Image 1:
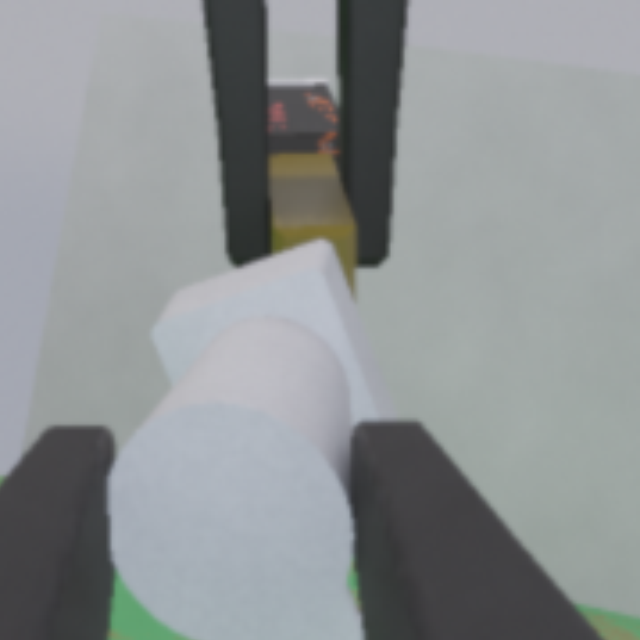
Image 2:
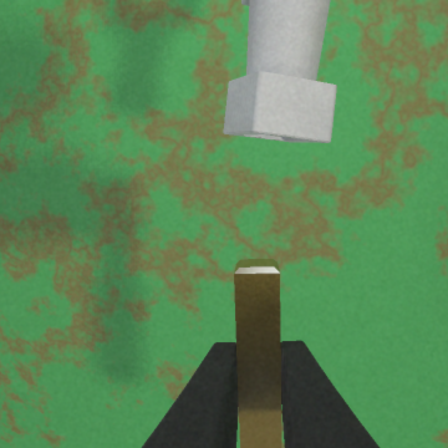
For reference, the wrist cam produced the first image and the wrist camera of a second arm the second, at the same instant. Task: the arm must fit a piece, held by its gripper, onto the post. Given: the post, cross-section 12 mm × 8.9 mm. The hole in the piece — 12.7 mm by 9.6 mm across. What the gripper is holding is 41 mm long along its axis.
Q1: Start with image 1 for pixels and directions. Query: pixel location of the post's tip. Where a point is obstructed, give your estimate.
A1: (315, 281)

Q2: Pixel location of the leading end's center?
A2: (285, 358)

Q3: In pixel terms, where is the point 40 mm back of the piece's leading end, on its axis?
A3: (229, 522)

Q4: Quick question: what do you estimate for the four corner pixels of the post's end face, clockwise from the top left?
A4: (284, 238), (346, 236), (346, 324), (285, 325)

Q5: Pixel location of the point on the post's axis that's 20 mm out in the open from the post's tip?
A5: (326, 333)

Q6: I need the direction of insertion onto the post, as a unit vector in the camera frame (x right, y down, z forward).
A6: [0.03, -0.29, 0.96]

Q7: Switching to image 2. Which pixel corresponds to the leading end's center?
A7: (274, 137)

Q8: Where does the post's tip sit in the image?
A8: (256, 262)

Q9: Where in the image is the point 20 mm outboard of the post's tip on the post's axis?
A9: (254, 163)

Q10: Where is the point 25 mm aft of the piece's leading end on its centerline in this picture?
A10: (287, 18)

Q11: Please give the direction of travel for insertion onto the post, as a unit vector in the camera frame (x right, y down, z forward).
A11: [0.02, 0.97, 0.23]

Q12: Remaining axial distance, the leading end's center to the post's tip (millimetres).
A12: 25 mm

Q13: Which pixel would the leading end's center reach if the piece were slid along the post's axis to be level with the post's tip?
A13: (277, 261)

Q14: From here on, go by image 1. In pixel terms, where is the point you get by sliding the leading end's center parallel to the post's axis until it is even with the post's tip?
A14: (278, 289)

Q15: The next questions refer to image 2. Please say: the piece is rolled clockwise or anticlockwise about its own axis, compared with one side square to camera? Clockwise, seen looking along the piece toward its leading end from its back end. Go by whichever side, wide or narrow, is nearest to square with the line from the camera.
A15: anticlockwise

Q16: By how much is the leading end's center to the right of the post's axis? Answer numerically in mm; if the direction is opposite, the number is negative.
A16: 4

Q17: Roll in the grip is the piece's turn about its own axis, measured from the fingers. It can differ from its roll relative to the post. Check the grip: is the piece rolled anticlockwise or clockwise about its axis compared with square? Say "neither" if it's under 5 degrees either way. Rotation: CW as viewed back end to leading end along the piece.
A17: anticlockwise

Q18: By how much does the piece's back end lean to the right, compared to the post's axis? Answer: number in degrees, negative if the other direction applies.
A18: 7

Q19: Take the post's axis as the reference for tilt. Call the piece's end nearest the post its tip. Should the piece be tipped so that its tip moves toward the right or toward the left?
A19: Its tip should move toward the right.

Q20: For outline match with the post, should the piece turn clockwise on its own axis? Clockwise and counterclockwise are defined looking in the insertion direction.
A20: yes
